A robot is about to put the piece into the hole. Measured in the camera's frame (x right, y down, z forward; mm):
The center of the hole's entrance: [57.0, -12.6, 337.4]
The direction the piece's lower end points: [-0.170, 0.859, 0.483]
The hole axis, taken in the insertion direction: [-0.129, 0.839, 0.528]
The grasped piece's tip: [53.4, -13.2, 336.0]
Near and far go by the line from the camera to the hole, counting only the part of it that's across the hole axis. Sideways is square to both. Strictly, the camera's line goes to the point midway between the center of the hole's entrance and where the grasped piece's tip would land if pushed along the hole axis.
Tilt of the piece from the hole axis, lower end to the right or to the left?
Left

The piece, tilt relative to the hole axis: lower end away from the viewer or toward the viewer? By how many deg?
3 deg toward

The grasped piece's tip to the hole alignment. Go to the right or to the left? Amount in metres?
0.003 m right

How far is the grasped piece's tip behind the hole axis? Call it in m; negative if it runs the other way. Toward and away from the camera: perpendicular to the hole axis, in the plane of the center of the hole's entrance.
-0.002
